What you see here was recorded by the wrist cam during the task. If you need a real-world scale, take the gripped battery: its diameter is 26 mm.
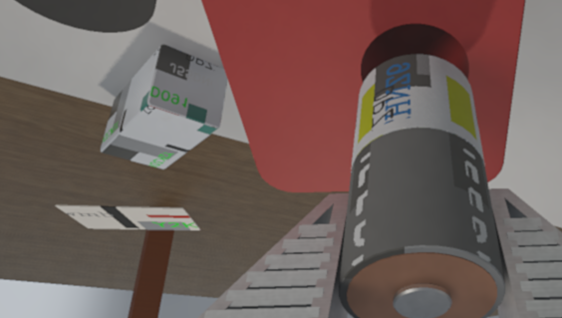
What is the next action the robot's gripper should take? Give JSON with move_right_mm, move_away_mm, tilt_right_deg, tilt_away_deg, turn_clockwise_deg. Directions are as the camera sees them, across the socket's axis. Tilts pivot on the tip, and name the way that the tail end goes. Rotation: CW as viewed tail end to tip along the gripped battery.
{"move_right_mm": 0.0, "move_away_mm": -0.2, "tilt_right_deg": 0, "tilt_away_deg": 0, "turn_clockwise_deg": 0}

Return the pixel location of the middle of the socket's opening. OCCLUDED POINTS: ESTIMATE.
[415, 72]

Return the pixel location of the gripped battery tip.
[415, 102]

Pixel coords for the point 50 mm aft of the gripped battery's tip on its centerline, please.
[422, 297]

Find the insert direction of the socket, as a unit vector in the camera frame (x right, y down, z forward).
[-0.02, -0.68, 0.73]

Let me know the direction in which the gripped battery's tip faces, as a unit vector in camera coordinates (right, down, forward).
[-0.02, -0.68, 0.73]

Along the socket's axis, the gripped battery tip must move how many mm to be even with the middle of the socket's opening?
12 mm

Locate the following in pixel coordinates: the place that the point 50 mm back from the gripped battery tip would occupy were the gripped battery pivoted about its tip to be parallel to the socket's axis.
[421, 298]
